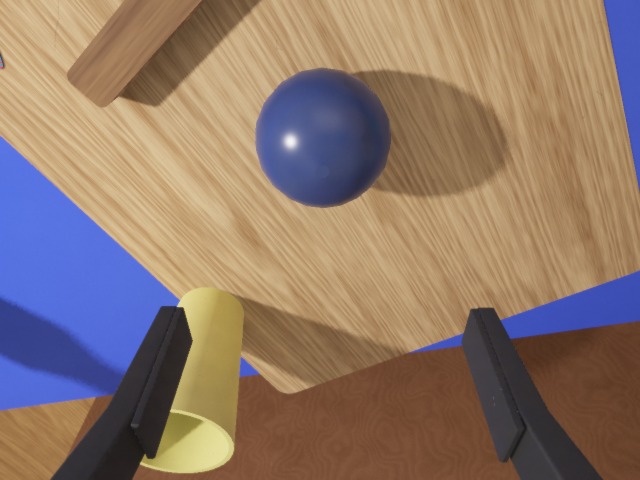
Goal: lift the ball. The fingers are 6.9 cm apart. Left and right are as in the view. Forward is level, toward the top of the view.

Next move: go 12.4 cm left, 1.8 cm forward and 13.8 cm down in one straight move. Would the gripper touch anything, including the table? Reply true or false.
false
